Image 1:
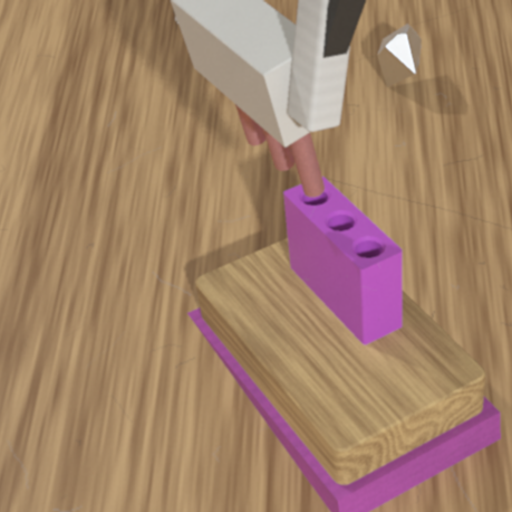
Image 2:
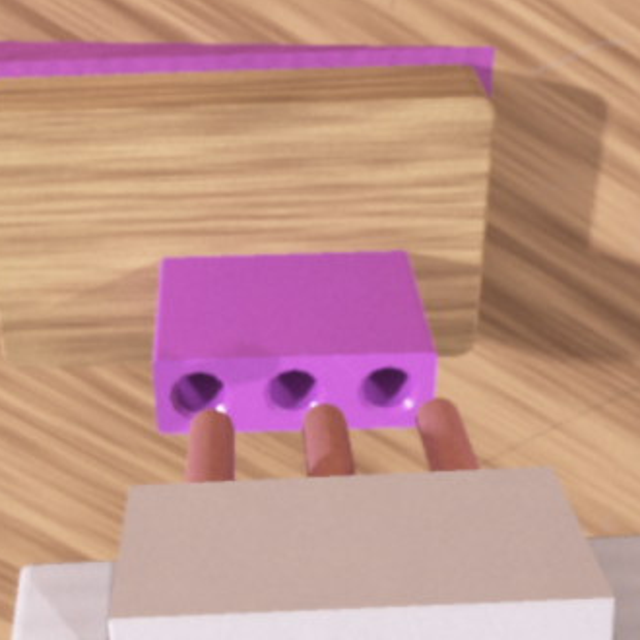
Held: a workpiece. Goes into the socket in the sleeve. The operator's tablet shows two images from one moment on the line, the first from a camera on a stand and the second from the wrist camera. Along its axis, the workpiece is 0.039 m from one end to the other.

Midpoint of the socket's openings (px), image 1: x=341, y=220
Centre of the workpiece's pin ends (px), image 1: x=284, y=163
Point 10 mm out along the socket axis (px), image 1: x=339, y=187
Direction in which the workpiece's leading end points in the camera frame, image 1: [0.18, 0.62, 0.76]
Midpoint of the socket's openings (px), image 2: x=294, y=393
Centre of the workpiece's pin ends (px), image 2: x=324, y=422
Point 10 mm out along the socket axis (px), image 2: x=299, y=446
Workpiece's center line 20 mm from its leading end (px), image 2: x=340, y=534
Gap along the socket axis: 21 mm
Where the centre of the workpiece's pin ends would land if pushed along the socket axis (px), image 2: x=309, y=310
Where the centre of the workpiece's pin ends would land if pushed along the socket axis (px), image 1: x=291, y=236

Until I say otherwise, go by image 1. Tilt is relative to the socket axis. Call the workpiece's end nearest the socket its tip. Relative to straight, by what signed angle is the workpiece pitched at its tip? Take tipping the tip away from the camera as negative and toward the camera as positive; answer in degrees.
-6°

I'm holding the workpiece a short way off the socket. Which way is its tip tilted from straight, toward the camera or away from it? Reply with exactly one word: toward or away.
away

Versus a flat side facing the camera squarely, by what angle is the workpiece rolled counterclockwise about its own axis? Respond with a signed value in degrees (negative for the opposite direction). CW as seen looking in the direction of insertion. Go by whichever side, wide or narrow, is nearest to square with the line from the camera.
22

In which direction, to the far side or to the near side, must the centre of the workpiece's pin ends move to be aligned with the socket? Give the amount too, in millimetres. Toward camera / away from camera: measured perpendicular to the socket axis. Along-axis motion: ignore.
5 mm to the far side

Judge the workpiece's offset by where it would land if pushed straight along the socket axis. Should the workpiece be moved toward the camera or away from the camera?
away from the camera

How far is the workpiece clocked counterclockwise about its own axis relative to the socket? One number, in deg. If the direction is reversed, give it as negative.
2

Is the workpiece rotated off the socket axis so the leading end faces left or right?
Right
